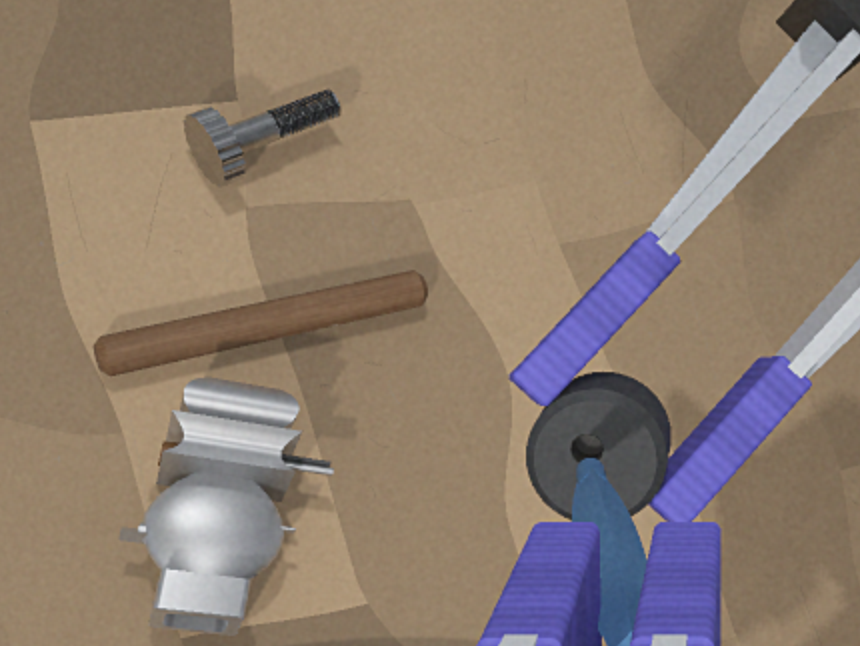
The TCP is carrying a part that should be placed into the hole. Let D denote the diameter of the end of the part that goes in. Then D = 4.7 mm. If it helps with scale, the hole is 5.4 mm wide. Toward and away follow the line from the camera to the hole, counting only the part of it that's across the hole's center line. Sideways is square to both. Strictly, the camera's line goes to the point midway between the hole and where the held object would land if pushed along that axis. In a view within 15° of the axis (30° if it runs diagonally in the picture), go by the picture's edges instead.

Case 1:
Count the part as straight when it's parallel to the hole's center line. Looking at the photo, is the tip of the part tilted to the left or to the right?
To the left.

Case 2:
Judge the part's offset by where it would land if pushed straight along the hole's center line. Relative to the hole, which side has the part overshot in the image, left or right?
Right
